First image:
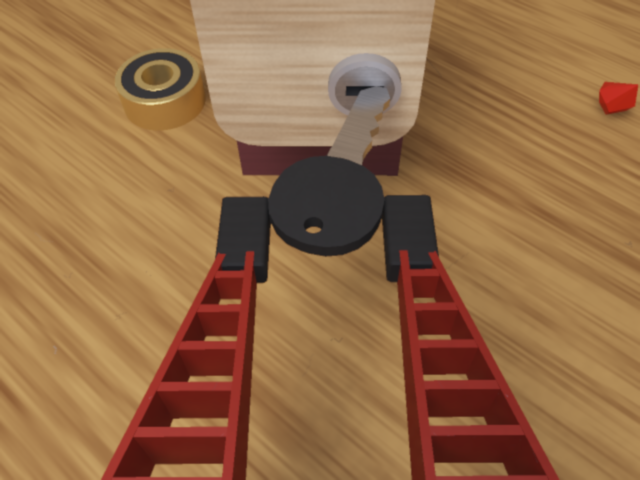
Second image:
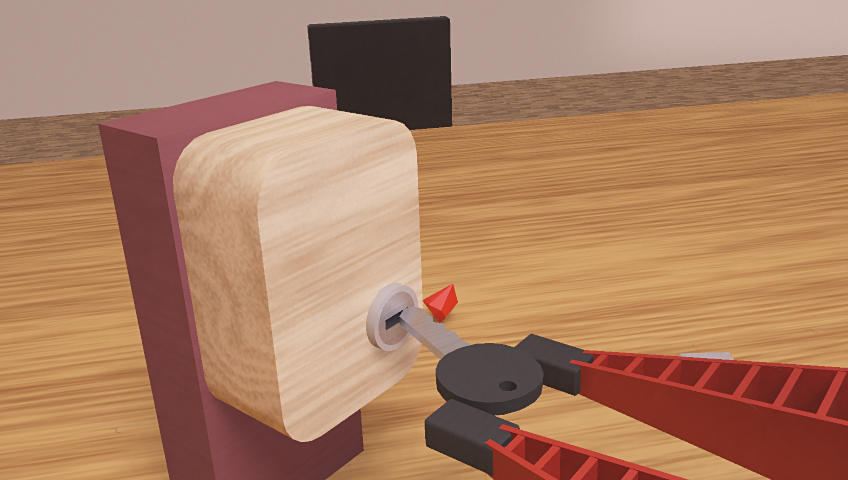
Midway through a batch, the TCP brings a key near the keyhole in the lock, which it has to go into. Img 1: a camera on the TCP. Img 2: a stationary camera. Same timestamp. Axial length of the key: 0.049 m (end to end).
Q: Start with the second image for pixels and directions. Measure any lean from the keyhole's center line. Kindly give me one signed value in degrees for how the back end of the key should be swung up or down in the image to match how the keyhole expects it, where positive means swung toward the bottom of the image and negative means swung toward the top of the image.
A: -12°
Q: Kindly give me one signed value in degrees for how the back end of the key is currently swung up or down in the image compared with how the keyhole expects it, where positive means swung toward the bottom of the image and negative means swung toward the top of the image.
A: +12°
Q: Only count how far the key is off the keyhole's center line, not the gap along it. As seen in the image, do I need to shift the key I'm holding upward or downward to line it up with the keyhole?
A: downward
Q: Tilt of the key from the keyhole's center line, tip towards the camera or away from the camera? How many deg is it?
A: 17° away
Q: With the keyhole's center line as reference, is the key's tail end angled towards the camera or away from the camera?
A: Towards
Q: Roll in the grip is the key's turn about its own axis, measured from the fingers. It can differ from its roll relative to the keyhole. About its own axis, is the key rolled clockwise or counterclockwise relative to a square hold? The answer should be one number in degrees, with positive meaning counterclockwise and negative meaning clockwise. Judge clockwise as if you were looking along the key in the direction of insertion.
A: 0
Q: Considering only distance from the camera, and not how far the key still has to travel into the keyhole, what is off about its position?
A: It is too far from the camera
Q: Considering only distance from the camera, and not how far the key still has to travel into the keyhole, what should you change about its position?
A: Move it closer to the camera
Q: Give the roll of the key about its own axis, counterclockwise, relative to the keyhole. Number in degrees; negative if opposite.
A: 0
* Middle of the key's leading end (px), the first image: (381, 91)
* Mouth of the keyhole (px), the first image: (364, 90)
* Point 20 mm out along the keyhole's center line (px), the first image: (367, 150)
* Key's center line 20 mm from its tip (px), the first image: (353, 147)
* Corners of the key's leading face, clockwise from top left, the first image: (376, 85), (386, 88), (386, 96), (375, 93)
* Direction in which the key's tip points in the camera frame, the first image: [0.37, -0.77, 0.52]
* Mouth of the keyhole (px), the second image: (396, 318)
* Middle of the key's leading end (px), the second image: (408, 311)
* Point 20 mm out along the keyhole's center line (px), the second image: (457, 340)
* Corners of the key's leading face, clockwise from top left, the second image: (403, 308), (412, 306), (412, 314), (404, 317)
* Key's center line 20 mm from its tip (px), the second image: (448, 344)
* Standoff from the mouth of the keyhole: 1 mm
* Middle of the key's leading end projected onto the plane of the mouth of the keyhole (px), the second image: (406, 310)
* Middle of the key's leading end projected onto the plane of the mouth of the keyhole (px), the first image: (381, 89)
